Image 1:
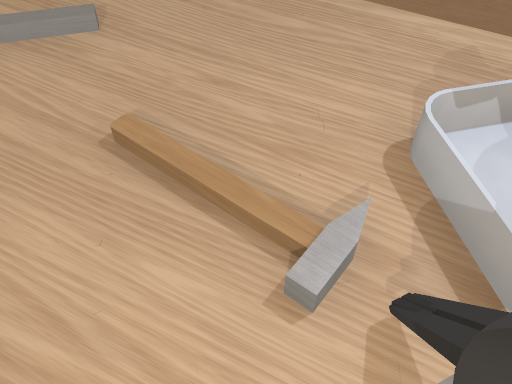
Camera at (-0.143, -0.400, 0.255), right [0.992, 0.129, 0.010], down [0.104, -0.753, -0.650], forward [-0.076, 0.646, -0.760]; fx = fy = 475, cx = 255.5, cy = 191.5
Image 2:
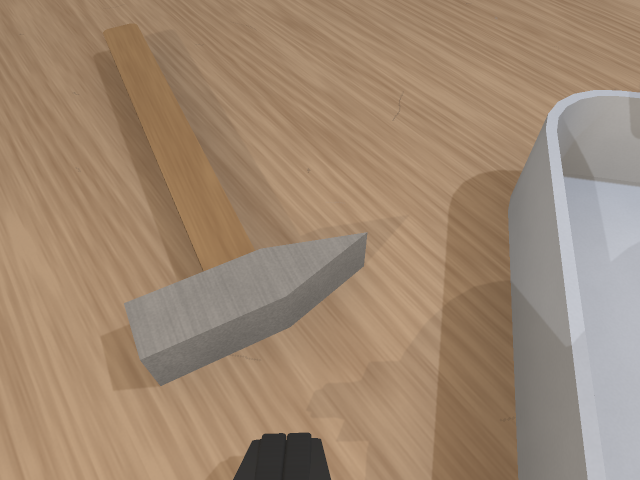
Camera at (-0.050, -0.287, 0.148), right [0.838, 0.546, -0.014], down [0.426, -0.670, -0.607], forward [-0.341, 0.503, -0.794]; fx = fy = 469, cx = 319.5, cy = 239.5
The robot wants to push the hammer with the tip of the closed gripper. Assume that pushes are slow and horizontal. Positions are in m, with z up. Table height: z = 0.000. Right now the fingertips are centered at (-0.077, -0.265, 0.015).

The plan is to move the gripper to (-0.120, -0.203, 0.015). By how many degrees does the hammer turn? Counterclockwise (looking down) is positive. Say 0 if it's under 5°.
32

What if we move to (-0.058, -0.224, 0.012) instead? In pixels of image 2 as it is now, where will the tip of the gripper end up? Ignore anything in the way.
(416, 361)

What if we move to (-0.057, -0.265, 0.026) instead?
(352, 479)

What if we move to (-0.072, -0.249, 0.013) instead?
(334, 403)
